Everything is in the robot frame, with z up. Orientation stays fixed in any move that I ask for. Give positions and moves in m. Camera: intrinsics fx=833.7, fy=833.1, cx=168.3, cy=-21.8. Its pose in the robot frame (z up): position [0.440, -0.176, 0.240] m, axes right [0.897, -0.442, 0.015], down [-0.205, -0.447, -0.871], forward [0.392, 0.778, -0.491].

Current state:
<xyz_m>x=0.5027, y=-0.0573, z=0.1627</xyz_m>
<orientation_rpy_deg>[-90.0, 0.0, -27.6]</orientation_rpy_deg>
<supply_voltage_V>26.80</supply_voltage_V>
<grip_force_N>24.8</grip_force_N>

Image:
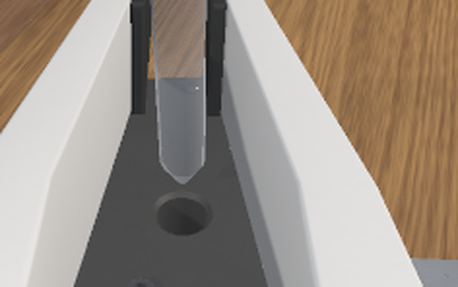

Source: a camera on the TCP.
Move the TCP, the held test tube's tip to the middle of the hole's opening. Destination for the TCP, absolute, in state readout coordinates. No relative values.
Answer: x=0.5016, y=-0.0595, z=0.1545
